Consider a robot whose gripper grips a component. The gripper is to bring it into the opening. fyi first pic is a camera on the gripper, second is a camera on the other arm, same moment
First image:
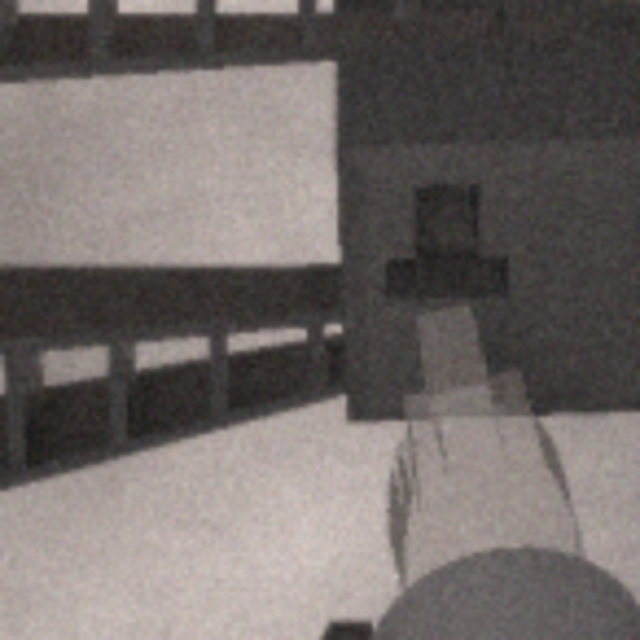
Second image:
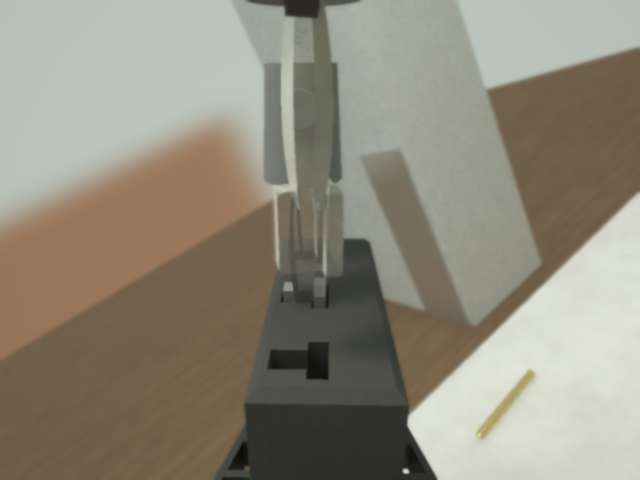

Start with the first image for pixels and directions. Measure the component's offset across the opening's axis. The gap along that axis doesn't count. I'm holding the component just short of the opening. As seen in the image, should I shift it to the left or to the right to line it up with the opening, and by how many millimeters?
To the right, 1.1 mm
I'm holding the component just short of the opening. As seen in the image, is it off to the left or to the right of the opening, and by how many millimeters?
To the left, 1.1 mm
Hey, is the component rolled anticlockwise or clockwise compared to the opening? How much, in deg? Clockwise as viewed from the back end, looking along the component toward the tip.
anticlockwise, 13°
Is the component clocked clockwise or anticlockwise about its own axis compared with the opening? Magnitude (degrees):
anticlockwise, 13°
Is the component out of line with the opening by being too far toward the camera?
No
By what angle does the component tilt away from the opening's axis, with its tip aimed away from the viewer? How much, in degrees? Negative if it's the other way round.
0
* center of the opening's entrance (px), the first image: (446, 242)
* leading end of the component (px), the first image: (456, 360)
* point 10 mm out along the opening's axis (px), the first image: (453, 281)
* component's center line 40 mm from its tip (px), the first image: (497, 604)
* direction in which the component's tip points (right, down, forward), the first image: [-0.07, -0.27, 0.96]
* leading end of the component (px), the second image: (306, 266)
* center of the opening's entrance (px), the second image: (298, 359)
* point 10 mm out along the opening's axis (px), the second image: (297, 320)
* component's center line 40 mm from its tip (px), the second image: (304, 51)
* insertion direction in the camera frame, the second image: [0.01, 0.93, 0.37]
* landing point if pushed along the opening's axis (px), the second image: (308, 361)
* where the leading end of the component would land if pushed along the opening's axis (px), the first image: (439, 260)
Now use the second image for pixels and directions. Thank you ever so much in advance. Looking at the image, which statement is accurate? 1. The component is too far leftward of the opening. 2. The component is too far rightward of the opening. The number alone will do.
2
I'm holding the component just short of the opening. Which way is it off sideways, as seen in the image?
Right.
